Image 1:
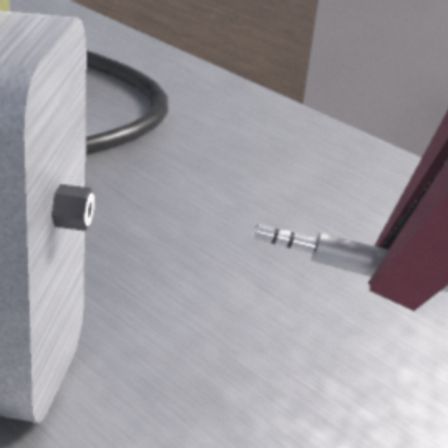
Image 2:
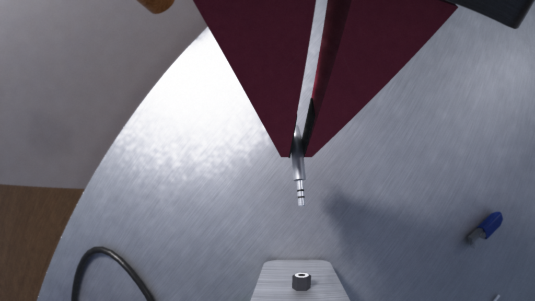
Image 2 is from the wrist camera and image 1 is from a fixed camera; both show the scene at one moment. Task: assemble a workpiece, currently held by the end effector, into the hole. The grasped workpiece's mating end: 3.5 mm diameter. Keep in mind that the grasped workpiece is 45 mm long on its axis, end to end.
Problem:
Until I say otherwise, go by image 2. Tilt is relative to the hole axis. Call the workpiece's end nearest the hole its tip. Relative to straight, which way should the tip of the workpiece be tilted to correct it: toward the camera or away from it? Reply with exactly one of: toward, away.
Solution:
away
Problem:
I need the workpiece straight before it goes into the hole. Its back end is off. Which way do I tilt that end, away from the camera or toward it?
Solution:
Toward the camera.
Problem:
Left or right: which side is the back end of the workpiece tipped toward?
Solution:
Left
